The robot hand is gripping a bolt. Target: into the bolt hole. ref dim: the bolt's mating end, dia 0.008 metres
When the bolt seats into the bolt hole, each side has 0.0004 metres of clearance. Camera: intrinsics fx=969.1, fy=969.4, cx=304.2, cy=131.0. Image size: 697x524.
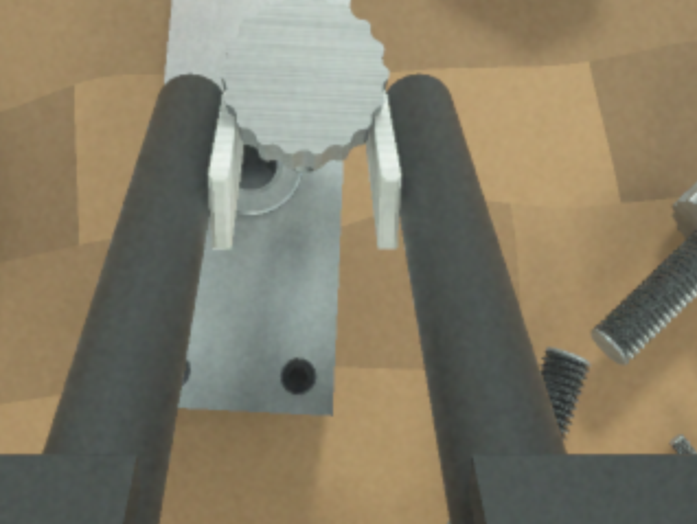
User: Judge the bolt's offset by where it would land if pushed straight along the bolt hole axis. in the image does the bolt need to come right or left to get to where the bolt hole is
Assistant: left
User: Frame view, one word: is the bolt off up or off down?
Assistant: down
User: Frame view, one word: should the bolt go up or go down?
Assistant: up
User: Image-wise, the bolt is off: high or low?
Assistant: Low
